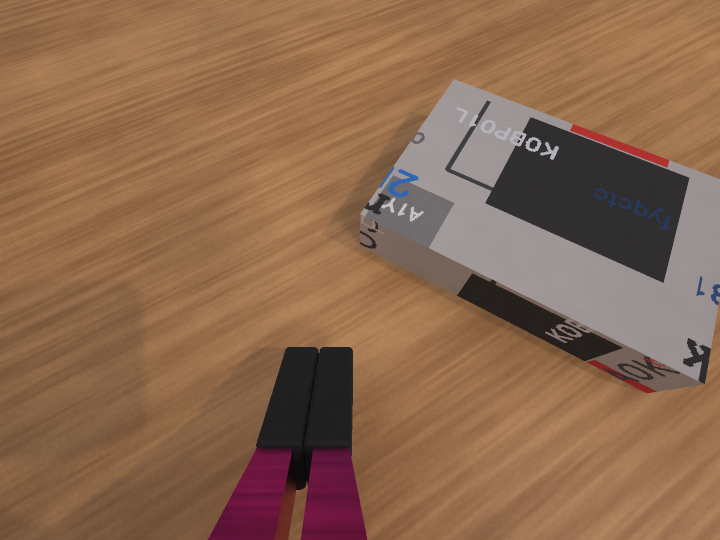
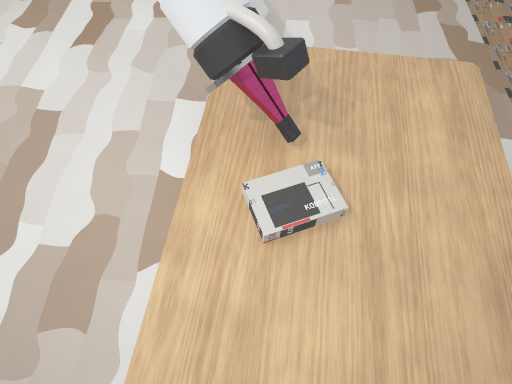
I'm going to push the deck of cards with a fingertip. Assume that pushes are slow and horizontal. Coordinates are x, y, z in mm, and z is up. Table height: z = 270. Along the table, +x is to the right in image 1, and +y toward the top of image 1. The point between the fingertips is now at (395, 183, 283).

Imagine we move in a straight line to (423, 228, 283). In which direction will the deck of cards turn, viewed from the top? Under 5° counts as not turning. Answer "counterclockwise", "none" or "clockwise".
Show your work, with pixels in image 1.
The push goes from (320, 366) to (424, 206).
In image 1, it goes mostly up.
The center of mass is at (539, 217). Projected to the push's height, it's at (545, 210).
The push's line passes left of the center of mass.
Pushing up, left of the center of mass, turns it clockwise.
Answer: clockwise

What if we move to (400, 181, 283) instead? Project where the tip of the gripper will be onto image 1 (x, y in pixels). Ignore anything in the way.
(339, 376)

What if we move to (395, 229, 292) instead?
(324, 182)
